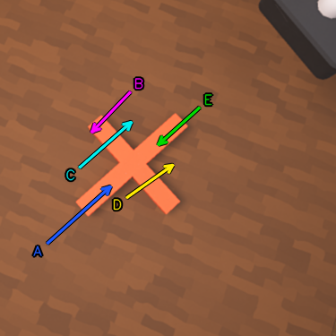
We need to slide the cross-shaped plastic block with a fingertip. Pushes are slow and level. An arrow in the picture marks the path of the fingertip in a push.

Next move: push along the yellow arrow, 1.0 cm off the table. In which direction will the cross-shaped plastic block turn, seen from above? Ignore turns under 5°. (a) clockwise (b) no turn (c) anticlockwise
c
